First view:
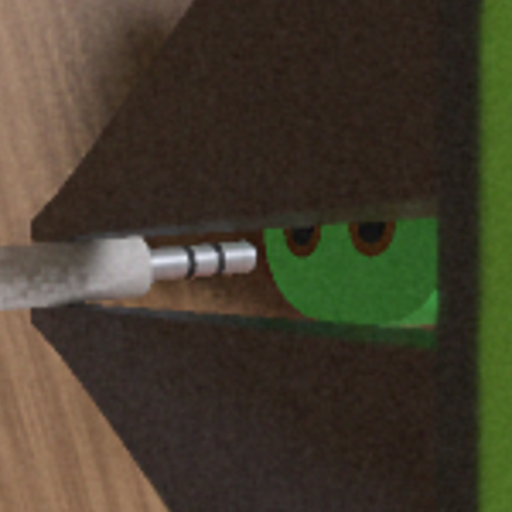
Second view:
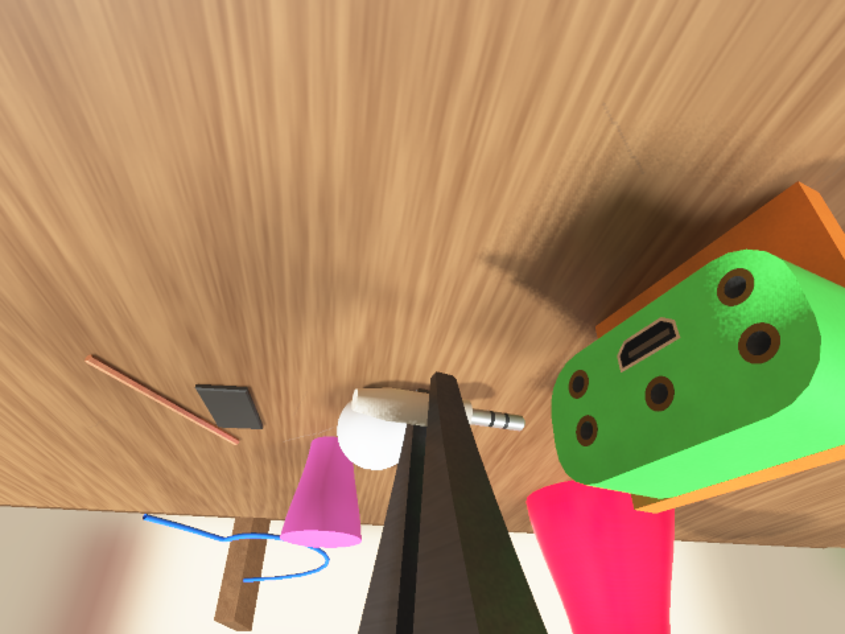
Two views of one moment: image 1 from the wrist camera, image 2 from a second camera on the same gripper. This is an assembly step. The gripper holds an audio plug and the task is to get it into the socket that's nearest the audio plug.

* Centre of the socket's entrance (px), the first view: (371, 225)
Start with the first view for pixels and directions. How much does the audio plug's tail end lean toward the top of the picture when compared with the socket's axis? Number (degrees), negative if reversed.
-5
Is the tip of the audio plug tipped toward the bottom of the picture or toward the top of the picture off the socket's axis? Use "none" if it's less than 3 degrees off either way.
Up
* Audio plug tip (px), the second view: (522, 423)
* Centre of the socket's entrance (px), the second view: (586, 430)
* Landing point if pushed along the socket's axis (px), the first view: (370, 257)
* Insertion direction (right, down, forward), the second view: [0.90, 0.26, 0.35]
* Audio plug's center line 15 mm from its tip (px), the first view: (127, 267)
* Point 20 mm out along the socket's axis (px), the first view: (212, 223)
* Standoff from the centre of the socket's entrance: 15.3 mm
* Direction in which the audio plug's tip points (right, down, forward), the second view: [0.93, 0.19, 0.31]
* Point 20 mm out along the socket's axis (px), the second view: (513, 413)
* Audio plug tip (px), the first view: (249, 256)
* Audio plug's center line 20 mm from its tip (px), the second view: (439, 411)
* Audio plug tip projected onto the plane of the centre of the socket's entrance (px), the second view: (576, 435)
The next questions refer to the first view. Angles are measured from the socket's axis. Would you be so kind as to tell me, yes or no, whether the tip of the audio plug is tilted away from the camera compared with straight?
Yes
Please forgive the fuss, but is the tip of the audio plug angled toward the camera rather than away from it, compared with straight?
No
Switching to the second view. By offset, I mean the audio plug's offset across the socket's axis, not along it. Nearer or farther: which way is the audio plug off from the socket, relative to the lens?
Farther
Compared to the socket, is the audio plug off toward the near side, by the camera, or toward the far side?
Toward the far side, 3.3 mm.
